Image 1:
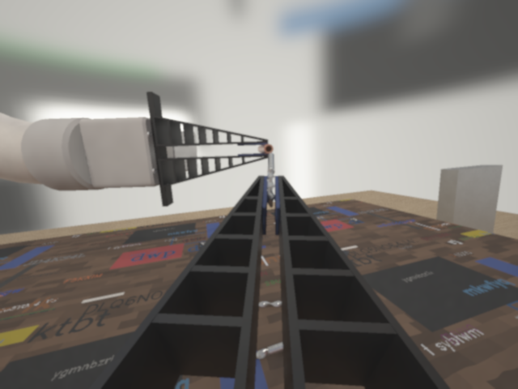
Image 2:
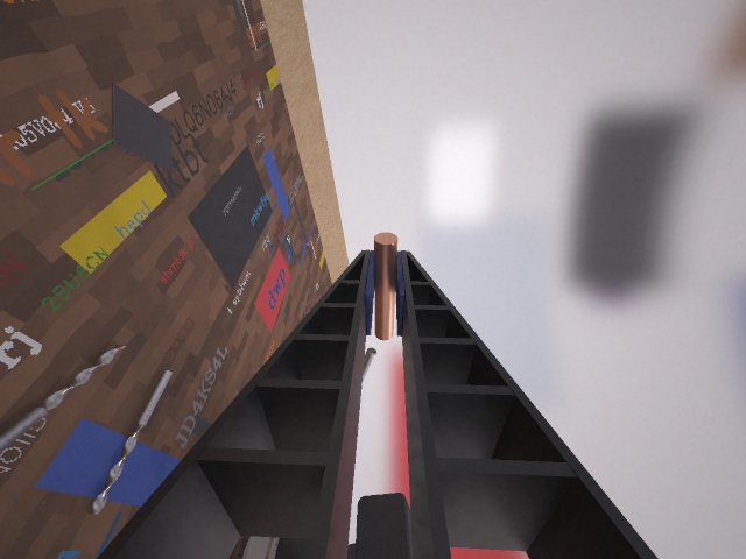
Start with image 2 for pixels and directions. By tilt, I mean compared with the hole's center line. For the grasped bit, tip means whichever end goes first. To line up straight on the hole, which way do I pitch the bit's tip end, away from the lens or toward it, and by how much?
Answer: Toward the lens, 10°

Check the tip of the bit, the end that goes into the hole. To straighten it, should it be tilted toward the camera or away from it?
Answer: Toward the camera

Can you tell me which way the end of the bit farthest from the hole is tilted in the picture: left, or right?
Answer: Left

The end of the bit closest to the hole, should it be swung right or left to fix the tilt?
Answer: It should be swung left.

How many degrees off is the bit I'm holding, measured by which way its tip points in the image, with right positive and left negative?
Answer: 18°

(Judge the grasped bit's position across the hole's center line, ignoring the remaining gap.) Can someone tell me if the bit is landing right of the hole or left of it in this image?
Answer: It's landing left of it.

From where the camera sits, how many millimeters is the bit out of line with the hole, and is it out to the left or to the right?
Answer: 5.3 mm, to the left

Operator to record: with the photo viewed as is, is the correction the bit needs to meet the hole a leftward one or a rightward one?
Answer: Rightward
